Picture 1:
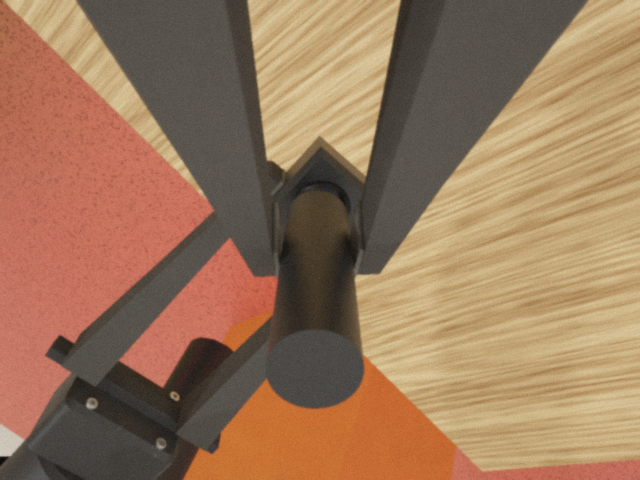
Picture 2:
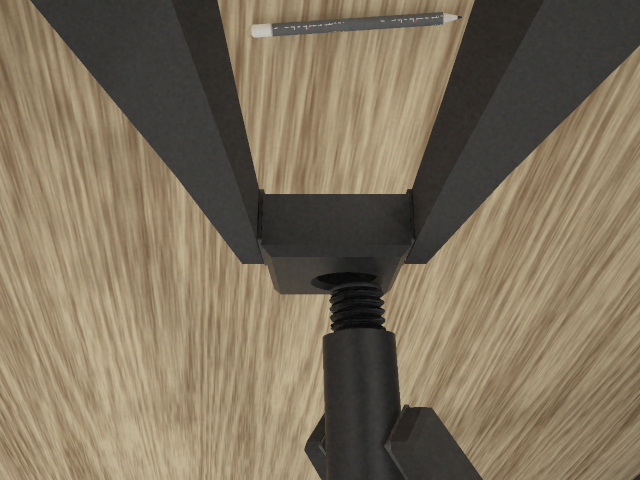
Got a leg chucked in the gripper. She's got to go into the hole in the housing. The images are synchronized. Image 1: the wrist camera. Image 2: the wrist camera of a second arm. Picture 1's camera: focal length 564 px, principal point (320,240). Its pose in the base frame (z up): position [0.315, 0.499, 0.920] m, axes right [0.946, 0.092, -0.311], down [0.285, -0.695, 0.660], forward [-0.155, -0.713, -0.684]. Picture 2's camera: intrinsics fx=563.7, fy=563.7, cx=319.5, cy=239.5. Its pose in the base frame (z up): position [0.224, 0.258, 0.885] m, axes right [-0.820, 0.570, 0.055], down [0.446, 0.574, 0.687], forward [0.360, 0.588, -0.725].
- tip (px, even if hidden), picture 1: (317,203)
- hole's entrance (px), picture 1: (321,208)
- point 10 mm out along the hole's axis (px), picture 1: (322,219)
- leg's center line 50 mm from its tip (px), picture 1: (316,273)
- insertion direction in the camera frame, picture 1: [-0.04, -0.44, 0.90]
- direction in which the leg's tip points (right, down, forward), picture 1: [0.00, -0.43, 0.90]
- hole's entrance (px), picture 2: (346,282)
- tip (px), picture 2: (356,288)
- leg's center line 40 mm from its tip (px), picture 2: (364,435)
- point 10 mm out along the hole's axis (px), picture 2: (347,316)
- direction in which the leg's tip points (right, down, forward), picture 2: [-0.03, -0.93, 0.36]
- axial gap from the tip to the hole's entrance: 2 mm
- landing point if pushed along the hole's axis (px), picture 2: (355,283)
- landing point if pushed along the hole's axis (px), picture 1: (317,201)
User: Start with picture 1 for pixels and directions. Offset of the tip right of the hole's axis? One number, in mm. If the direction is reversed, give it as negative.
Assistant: -1
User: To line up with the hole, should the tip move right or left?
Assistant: right
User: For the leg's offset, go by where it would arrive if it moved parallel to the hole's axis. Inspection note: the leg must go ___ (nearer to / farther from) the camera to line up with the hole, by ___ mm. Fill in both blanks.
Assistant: Farther from, 3 mm
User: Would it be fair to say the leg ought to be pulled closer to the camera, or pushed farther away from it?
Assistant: pushed
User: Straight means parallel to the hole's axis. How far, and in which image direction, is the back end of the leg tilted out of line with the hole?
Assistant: 2.2° to the left
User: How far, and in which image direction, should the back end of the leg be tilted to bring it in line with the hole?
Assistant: 2.2° to the right
